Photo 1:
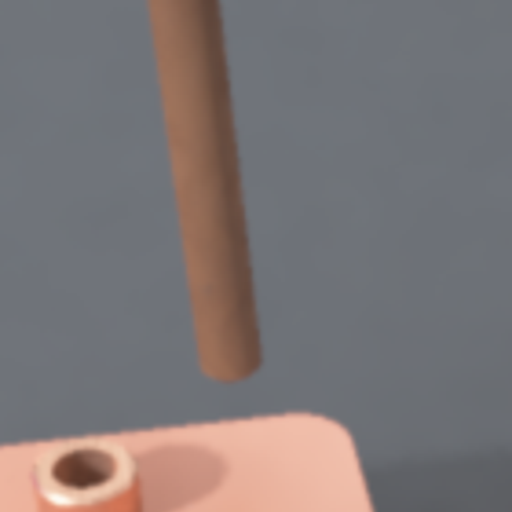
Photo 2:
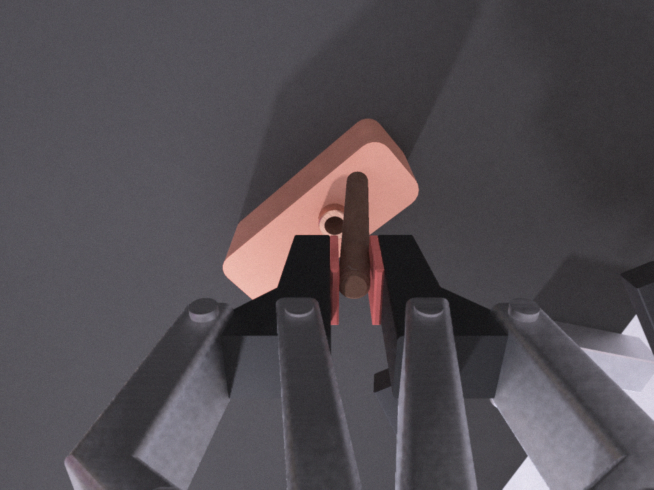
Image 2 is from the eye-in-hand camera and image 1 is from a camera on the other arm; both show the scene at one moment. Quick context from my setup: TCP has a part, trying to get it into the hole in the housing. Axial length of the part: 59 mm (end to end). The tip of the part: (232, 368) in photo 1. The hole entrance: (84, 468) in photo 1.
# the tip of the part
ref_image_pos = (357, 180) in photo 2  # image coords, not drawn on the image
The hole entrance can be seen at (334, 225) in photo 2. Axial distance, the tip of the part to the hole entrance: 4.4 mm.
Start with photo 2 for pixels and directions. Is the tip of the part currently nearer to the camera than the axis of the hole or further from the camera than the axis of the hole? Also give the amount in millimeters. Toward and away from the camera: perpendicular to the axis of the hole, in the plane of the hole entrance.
16.6 mm nearer
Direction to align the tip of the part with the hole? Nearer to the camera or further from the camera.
further
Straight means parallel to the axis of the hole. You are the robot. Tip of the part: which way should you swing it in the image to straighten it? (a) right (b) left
b
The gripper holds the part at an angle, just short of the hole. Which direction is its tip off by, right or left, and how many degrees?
Right, 3.8 degrees
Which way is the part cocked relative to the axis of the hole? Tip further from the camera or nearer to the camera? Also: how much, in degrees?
0.5° further
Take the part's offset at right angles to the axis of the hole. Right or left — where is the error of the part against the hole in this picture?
Right
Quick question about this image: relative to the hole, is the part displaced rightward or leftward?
It's displaced rightward.
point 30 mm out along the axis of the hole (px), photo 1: (48, 208)
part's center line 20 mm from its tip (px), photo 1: (209, 196)
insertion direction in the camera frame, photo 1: [-0.01, 0.75, 0.66]
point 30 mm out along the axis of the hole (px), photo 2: (336, 273)
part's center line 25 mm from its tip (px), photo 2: (356, 215)
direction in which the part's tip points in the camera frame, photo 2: [0.07, -0.47, 0.88]
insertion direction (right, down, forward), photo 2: [0.00, -0.48, 0.88]
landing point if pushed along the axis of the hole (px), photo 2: (356, 175)
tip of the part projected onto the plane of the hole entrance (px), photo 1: (234, 402)
